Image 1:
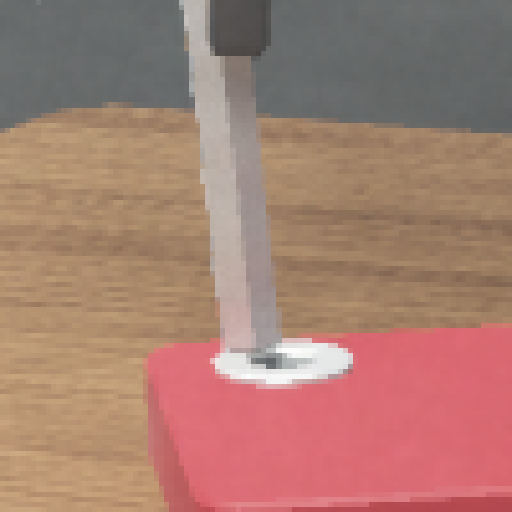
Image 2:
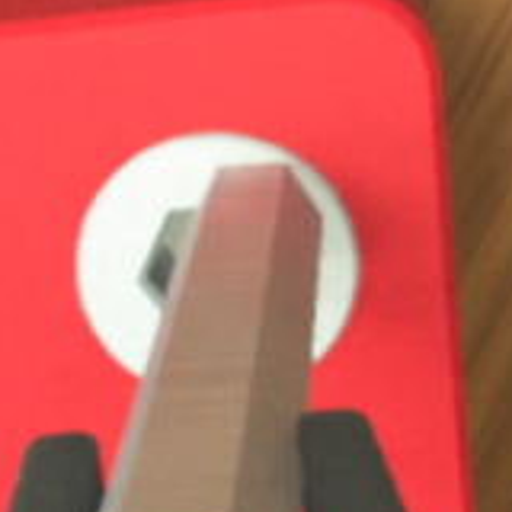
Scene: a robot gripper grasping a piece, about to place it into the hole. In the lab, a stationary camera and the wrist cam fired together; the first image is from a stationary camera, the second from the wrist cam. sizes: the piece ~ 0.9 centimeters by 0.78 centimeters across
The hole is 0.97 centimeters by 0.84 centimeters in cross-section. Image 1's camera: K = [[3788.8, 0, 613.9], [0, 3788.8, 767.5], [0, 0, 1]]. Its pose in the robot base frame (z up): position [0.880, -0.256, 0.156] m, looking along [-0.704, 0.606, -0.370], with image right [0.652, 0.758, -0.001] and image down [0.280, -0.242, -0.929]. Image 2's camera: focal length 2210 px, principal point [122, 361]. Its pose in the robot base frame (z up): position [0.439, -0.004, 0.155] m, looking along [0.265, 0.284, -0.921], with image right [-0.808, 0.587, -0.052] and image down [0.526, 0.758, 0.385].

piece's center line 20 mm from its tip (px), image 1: [235, 203]
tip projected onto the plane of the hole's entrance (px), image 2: [255, 212]
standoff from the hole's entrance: 0.1 cm
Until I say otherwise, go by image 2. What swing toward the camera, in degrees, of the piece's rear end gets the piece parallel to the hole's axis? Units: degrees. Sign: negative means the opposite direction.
-4.0
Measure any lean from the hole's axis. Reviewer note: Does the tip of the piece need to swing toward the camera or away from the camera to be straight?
The tip needs to swing 4.0° toward the camera.
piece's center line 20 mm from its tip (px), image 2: [238, 309]
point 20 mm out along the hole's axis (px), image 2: [213, 391]
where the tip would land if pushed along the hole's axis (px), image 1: [251, 354]
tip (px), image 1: [251, 344]
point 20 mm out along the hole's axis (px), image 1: [278, 214]
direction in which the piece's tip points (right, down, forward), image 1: [0.07, 0.90, 0.42]
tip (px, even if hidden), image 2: [255, 219]
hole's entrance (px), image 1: [283, 358]
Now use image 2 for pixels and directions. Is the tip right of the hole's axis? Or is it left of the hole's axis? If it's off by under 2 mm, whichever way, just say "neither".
right
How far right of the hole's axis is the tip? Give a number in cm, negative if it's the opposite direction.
0.2
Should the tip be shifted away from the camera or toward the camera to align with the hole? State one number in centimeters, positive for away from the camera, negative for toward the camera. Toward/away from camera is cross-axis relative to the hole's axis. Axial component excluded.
0.4
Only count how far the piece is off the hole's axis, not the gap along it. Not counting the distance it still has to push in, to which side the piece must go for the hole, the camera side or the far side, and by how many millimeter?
To the far side, 4 mm.
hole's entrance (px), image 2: [217, 273]
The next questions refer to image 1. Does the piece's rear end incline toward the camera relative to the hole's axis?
yes
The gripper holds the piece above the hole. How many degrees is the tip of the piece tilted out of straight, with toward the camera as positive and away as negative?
-3.1°
